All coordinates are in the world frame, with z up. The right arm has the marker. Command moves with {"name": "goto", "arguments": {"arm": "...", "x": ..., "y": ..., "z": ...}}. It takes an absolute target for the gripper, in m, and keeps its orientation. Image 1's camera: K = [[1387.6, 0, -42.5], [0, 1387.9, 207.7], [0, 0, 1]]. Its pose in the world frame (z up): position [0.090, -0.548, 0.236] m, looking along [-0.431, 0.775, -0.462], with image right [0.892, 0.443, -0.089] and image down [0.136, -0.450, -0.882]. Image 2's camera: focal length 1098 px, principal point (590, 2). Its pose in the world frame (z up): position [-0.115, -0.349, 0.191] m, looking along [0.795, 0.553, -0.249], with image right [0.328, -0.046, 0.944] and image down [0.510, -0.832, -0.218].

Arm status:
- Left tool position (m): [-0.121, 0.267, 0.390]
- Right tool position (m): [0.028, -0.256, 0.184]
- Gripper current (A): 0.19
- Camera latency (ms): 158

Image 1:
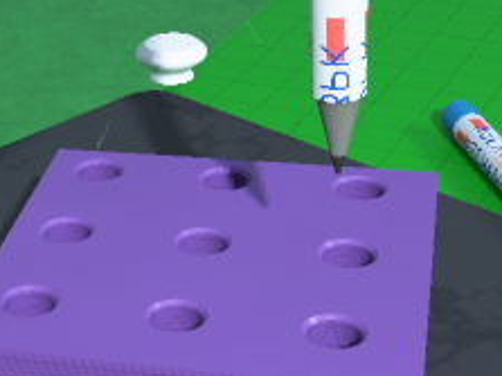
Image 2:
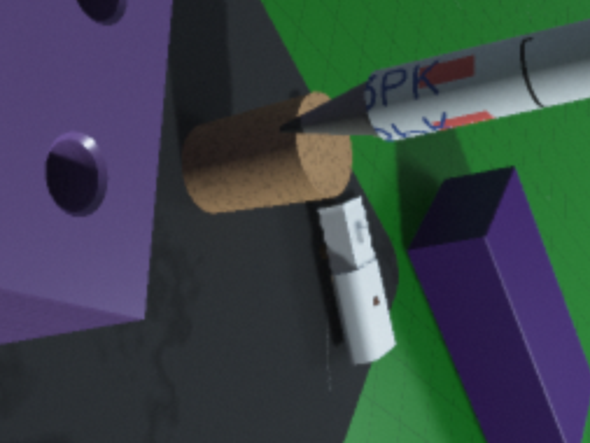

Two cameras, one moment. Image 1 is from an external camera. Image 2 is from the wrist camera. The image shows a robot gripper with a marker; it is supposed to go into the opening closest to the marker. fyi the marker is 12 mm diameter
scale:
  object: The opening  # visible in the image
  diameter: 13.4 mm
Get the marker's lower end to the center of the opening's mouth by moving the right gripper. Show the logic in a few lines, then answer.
Now at [0.028, -0.256, 0.184]
Move by [0.001, 0.000, -0.043]
x: 0.028 + 0.001 = 0.029
y: -0.256 + 0.000 = -0.256
z: 0.184 - 0.043 = 0.141
So: {"name": "goto", "arguments": {"arm": "right", "x": 0.029, "y": -0.256, "z": 0.141}}

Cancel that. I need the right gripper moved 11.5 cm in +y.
{"name": "goto", "arguments": {"arm": "right", "x": 0.028, "y": -0.141, "z": 0.184}}
